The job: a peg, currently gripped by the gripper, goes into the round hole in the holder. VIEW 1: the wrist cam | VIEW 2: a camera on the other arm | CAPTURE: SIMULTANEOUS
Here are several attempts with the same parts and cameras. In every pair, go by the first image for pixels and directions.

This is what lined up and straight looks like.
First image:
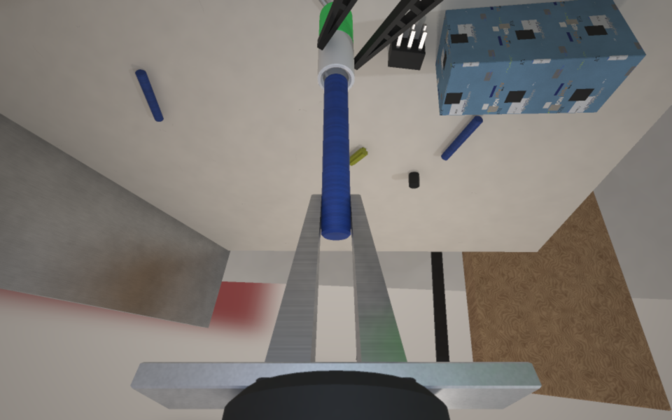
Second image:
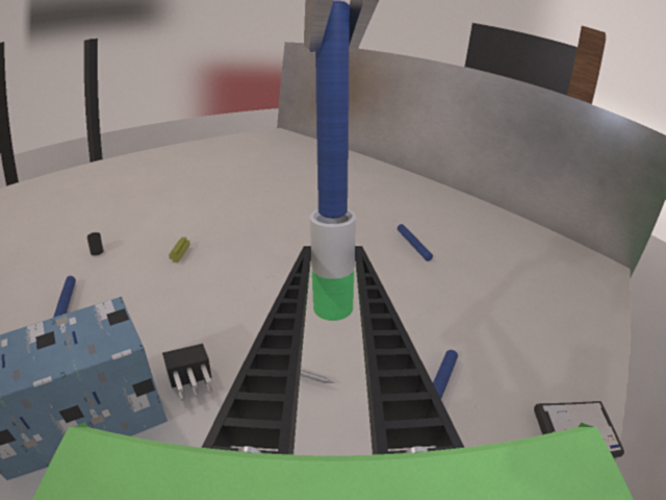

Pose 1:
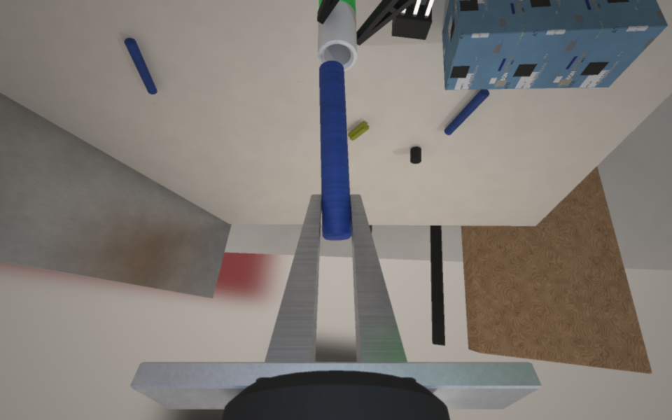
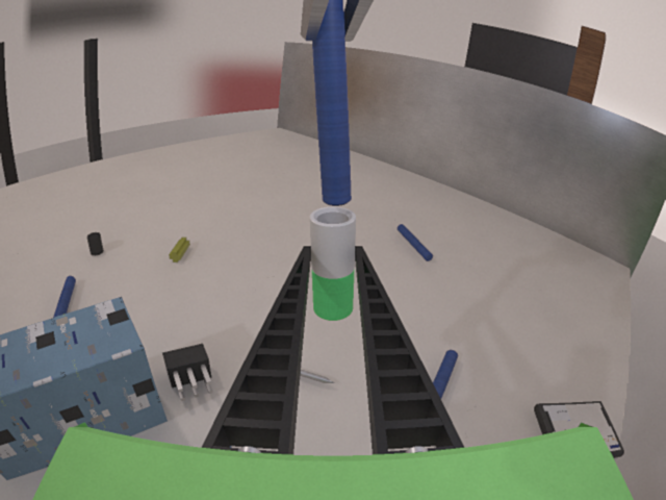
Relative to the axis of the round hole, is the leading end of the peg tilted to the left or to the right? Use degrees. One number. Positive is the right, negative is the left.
-1.9
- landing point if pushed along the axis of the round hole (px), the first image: (331, 59)

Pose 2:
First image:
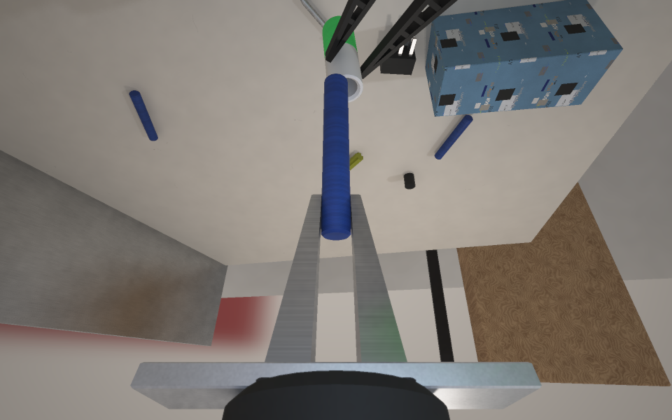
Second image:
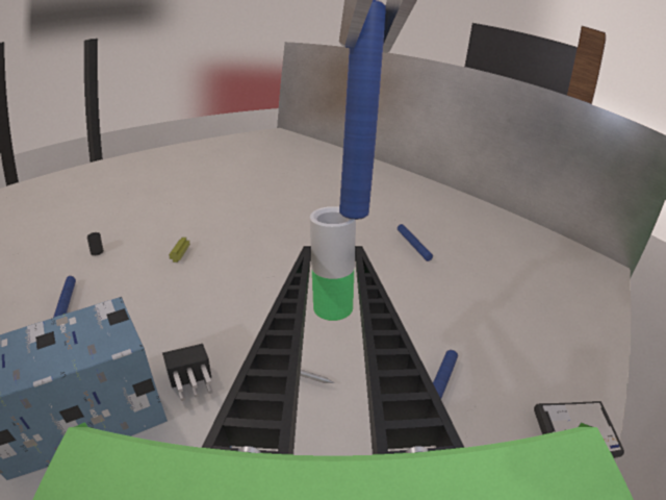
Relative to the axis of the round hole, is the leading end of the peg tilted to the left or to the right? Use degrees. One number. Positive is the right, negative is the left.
4.8
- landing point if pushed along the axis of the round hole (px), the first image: (335, 79)
